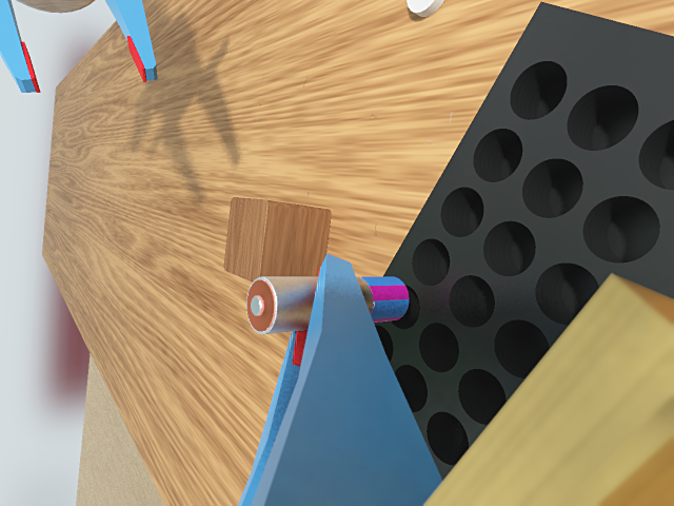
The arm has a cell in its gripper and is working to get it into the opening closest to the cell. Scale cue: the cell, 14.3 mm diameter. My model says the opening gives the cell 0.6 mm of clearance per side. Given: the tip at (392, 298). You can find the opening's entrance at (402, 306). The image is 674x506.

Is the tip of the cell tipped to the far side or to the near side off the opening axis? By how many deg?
2° to the far side

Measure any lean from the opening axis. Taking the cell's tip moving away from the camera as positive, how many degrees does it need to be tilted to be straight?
-2°

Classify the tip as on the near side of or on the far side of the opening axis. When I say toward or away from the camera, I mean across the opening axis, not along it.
near side

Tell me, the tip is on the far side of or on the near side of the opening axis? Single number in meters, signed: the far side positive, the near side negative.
-0.0044

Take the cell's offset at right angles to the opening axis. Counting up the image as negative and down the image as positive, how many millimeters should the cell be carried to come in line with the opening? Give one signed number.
+2.9 mm
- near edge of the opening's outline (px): (419, 306)
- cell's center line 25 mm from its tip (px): (335, 301)
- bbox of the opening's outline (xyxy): [386, 284, 419, 329]
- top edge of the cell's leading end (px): (391, 276)
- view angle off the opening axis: 42°
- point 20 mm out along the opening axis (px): (360, 308)
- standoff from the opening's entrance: 0.0094 m
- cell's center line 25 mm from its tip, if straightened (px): (333, 299)
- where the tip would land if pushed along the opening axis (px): (411, 297)
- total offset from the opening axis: 0.0052 m
